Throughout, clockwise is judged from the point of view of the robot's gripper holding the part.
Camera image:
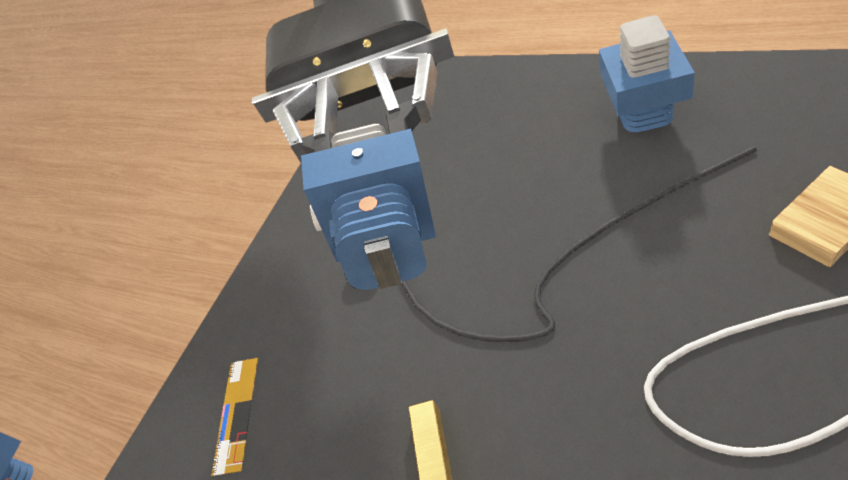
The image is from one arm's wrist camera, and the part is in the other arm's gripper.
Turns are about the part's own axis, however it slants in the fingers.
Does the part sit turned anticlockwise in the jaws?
Yes

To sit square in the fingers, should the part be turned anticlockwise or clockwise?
Clockwise

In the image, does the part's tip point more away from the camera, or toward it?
Toward
